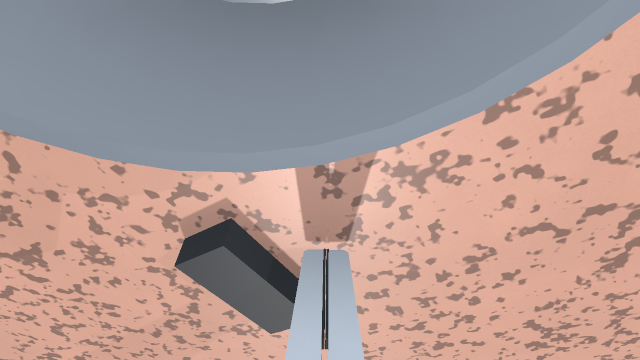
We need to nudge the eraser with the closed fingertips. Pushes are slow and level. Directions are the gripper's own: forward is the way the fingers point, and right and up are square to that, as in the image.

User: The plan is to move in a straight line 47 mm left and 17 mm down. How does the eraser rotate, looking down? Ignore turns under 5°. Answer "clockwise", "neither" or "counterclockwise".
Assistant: counterclockwise
